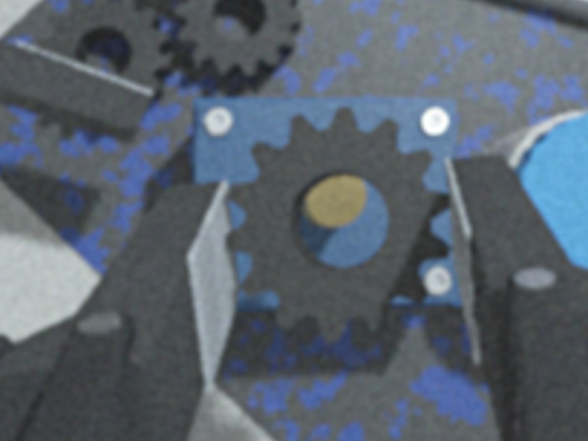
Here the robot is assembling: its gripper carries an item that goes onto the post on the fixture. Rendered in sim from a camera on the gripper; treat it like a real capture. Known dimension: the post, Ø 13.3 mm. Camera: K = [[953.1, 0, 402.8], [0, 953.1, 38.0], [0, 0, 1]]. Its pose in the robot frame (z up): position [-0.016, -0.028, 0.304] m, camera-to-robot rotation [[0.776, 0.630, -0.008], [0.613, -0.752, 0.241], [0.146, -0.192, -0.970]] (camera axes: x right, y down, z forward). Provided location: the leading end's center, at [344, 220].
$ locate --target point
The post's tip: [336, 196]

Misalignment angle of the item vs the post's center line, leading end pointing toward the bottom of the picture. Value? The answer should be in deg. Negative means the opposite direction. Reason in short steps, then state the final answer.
Leading end at [344, 220]
10 mm back along its center line: [341, 221]
If it were straight, that would be at [349, 220]
The difference has a component of 0.6 px toward the bottom of the picture
At about 5.86 px/mm, that's 0.6 / 5.86 = 0.1 mm
Its back end leans asin(0.1 / 10) = 1° that way, so its leading end points toward the top of the picture
Answer: -1
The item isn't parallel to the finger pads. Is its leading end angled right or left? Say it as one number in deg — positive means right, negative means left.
0
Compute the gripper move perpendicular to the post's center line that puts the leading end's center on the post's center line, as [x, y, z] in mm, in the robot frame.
[-2.5, 5.3, 0.0]
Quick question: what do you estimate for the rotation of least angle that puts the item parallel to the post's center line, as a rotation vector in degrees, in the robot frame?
[-5, 6, 0]
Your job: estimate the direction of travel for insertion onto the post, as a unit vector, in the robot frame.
[0.00, 0.00, -1.00]
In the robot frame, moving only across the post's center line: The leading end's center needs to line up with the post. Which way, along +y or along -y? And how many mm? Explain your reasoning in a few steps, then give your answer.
Move right ≈ 1.3 mm, along [0.78, 0.62, 0.00]
Move toward the bottom of the picture ≈ -5.7 mm, along [0.62, -0.78, 0.00]
y: 1.3 × 0.62 + -5.7 × -0.78 = 5.3 mm
Answer: +y, 5.3 mm
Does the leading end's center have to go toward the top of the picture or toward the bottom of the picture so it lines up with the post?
Up
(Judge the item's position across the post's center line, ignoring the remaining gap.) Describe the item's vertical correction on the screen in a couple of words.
Move it up
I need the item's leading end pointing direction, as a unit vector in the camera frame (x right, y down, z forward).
[-0.01, 0.18, 0.98]
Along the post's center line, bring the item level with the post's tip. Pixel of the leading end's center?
[329, 222]
